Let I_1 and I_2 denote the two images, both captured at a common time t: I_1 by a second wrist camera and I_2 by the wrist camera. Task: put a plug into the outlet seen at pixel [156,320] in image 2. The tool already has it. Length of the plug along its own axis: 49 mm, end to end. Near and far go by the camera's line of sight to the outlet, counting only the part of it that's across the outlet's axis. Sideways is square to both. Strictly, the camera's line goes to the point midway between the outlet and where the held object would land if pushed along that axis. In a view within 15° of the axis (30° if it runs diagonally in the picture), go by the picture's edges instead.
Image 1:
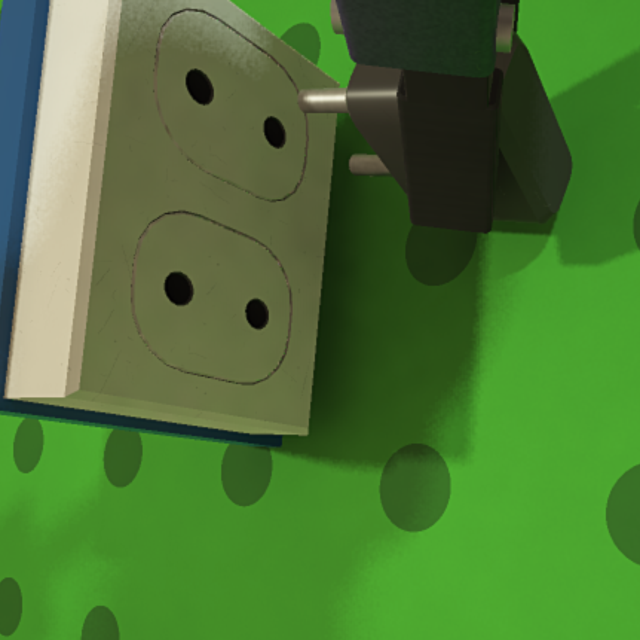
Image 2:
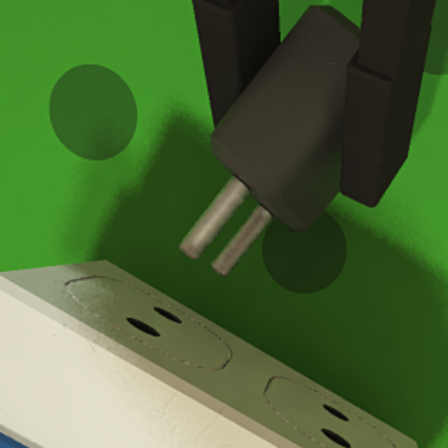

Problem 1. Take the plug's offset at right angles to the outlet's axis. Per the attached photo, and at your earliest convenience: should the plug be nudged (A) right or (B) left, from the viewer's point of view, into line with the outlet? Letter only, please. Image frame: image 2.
B
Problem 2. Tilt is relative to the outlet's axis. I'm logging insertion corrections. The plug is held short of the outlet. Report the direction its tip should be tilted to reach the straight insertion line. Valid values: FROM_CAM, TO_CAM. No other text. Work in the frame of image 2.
FROM_CAM
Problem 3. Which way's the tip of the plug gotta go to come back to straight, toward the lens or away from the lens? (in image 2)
Away
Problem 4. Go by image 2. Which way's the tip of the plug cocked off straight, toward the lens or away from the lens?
Toward
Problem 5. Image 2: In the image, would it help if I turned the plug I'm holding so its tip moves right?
Yes
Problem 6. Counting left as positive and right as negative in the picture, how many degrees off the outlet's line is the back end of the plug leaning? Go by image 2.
-10°
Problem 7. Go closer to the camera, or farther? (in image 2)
Closer.
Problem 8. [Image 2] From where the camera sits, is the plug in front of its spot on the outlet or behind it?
behind
